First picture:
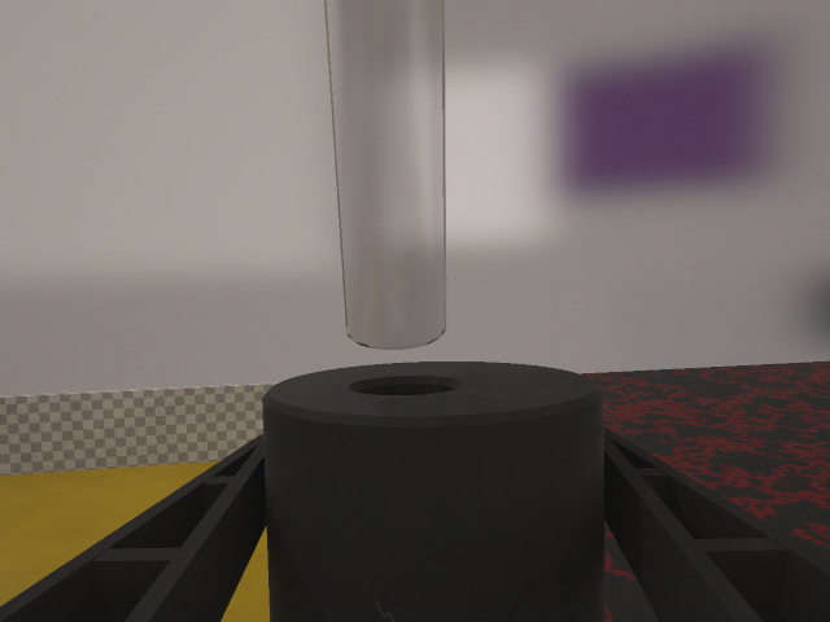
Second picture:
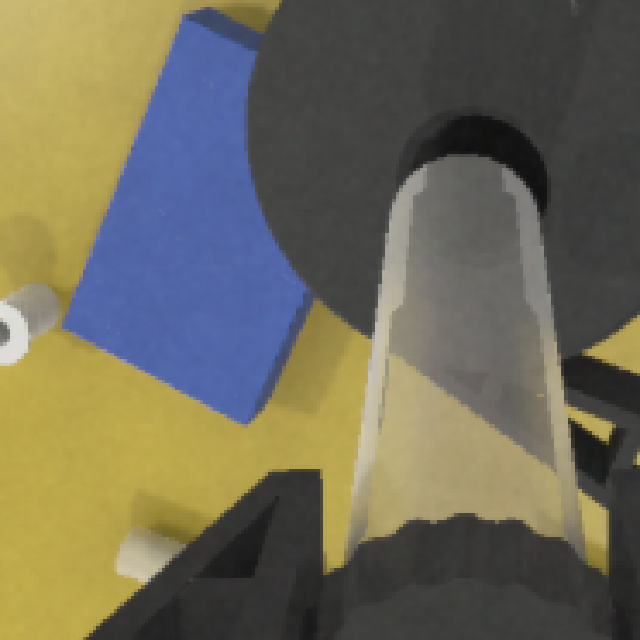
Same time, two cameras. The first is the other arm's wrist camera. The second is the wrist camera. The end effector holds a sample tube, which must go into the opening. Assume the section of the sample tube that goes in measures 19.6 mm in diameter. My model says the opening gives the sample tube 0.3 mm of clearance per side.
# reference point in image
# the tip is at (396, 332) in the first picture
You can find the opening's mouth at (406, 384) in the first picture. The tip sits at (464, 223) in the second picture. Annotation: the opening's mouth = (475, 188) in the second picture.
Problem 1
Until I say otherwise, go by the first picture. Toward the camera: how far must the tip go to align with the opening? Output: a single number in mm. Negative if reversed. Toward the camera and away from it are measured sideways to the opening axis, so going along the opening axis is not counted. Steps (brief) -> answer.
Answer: The first picture: tip at (396, 332), opening at (406, 384)
The second picture: tip at (464, 223), opening at (475, 188)
Let g be the gap along the axis, d the offset away from the first picture's camera, and s the offset to the right in the first picture
s ≈ -1.7 mm
In the first picture it looks 10.0 mm out along the axis: 0.99 g + 0.16 d = 10.0
In the second picture it looks 2.5 mm across the axis (down is positive): -0.87 d - 0.49 s = 2.5
Solving: g = 10.4 mm, d = -1.9 mm
So: -1.9
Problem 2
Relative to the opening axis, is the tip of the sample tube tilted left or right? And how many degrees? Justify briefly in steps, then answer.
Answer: Tip at (396, 332)
50 mm back along its center line: (386, 50)
If it were straight, that would be at (389, 71)
The difference has a component of 2.1 px left
At about 5.61 px/mm, that's 2.1 / 5.61 = 0.4 mm
Its back end leans asin(0.4 / 50) = 0° that way
So: 0 deg
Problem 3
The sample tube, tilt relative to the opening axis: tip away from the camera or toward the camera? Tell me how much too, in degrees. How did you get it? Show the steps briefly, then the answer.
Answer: If it were straight, the sample tube would be seen about 86° from end-on
It's seen about 69° from end-on
Its back end leans 86 - 69 = 17° toward the camera, so its tip points away from the camera
So: Away, 17 deg
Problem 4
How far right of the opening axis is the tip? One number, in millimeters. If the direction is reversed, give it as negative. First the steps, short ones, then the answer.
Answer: Tip at (396, 332), opening at (406, 384)
Gap along the axis ≈ 10.5 mm
Pushed straight in, it lands at (397, 386)
Its miss has a component of 8.8 px left
Scale that way ≈ 5.09 px/mm
Offset = 8.8 / 5.09 = 1.7 mm
So: -1.7
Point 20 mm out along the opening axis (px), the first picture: (403, 283)
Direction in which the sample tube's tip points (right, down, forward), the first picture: [0.02, 0.95, 0.32]
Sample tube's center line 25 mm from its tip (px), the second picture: (464, 297)
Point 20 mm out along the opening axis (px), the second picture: (434, 224)
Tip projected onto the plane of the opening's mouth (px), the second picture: (484, 204)
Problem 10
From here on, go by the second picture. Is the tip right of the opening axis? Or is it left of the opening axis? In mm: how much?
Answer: Right, 1.3 mm
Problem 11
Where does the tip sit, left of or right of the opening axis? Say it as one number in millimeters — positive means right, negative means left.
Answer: 1.3
